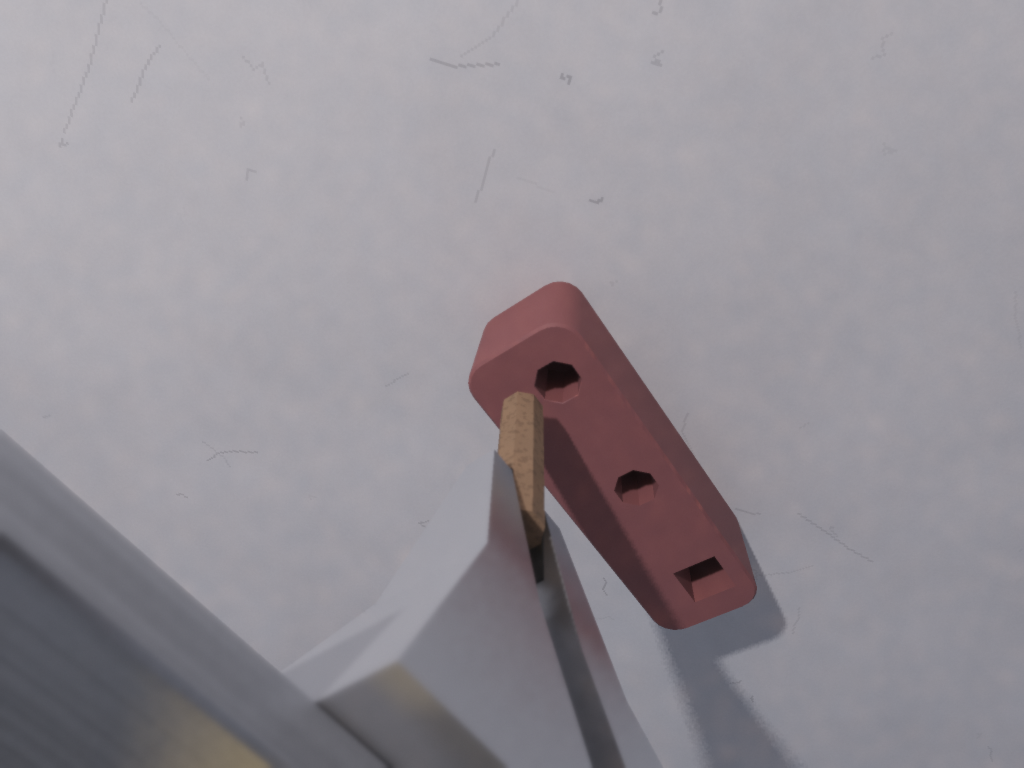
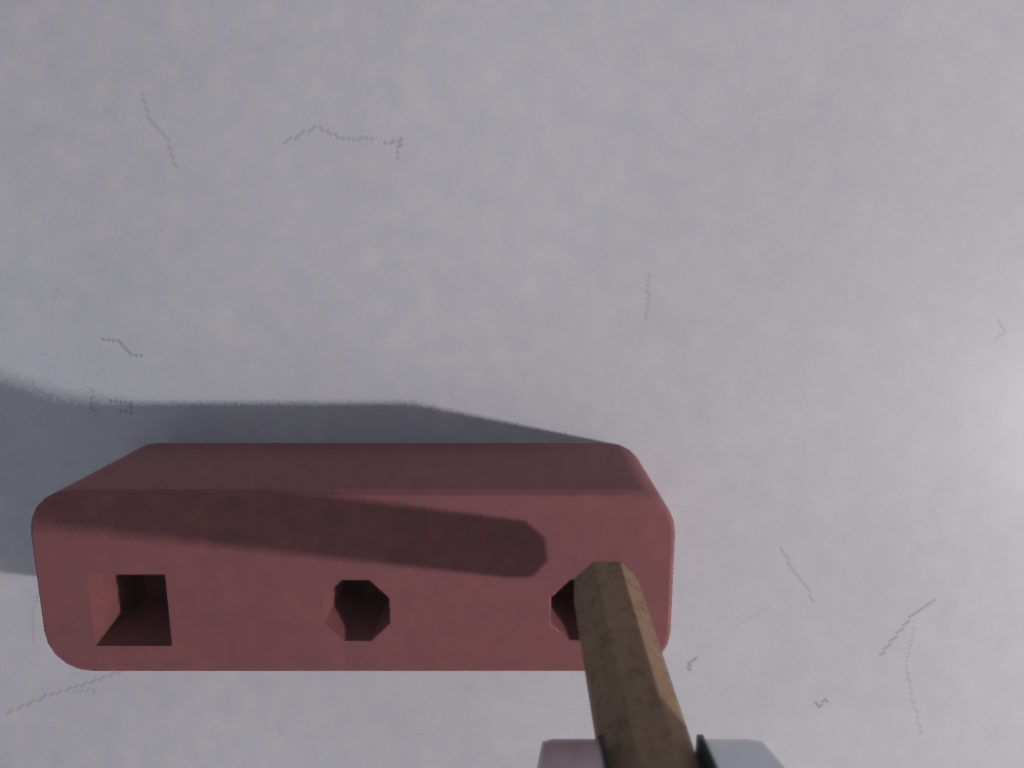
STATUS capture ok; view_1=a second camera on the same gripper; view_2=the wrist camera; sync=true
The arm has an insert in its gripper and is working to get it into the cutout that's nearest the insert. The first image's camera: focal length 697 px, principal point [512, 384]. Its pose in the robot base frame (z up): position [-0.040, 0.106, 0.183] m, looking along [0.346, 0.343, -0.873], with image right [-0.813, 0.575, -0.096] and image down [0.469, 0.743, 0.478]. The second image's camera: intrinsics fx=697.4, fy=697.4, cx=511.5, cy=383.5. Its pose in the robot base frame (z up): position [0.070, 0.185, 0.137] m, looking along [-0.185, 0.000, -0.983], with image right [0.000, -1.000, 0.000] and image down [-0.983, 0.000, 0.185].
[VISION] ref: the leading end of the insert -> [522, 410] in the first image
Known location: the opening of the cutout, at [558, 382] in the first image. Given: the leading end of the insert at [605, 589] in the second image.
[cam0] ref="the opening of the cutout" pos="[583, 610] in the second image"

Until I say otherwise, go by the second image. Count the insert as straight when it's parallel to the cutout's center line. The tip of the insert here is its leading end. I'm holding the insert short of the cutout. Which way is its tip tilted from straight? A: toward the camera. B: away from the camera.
A
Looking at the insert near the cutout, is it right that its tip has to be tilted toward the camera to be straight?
No
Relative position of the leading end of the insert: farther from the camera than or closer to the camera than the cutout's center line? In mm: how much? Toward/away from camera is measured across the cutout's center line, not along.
Closer, 7.7 mm
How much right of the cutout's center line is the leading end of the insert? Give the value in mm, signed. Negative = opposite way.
4.2
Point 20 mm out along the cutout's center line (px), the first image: [554, 425]
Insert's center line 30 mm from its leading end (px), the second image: [640, 737]
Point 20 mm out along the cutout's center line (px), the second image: [598, 682]
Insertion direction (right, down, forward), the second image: [0.00, -0.19, 0.98]
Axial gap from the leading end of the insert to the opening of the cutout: 9.2 mm
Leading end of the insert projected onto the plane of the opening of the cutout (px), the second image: [598, 563]
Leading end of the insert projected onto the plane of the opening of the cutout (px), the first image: [525, 391]
